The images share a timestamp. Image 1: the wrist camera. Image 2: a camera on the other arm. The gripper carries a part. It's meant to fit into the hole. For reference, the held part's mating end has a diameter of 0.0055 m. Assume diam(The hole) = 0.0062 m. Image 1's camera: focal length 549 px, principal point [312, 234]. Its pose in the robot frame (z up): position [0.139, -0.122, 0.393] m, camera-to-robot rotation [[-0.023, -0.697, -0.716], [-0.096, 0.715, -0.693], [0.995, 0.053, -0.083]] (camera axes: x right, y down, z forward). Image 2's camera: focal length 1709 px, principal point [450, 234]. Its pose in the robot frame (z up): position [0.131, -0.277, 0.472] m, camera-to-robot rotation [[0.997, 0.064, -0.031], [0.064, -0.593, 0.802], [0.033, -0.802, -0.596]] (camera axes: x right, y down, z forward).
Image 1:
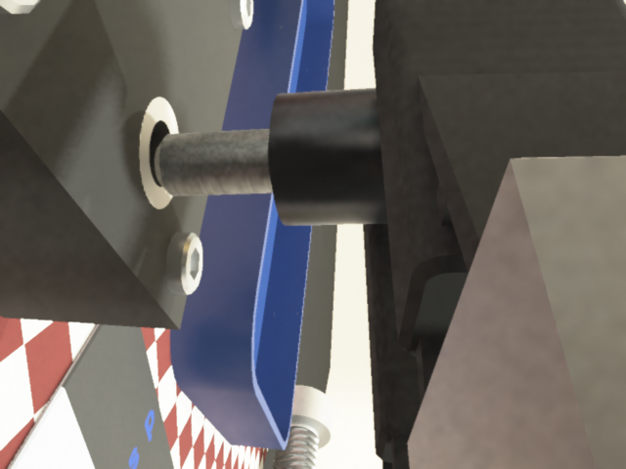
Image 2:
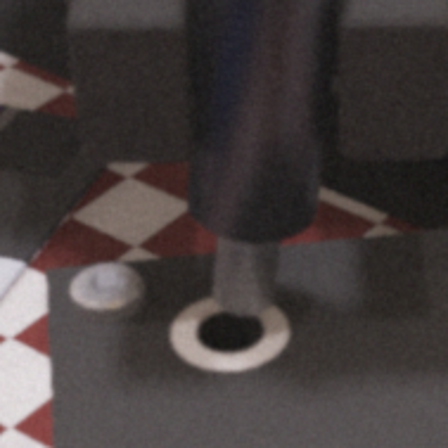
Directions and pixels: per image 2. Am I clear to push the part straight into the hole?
No. Tilt the part's rear end 6 degrees to the left, pivoting on its tip. Shift the part 1.3 mm to the left and 2.5 mm nearer to the camera. Then push it straight in.

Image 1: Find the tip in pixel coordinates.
[164, 165]

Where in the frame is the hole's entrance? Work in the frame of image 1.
[161, 153]

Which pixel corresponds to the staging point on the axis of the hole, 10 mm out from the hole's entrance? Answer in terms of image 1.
[266, 158]

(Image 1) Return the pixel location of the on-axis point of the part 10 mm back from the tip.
[273, 161]

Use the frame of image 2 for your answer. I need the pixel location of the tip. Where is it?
[243, 302]

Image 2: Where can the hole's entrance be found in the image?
[230, 332]

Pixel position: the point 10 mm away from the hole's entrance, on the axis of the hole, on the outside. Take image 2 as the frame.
[225, 241]

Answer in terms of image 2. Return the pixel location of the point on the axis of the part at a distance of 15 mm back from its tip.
[255, 165]

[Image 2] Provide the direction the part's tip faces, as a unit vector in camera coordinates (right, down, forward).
[-0.14, 0.79, 0.59]

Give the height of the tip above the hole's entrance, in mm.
1.3

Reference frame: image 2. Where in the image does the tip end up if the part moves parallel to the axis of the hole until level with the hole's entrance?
[244, 313]

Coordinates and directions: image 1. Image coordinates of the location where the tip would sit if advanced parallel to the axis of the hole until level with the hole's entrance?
[150, 165]
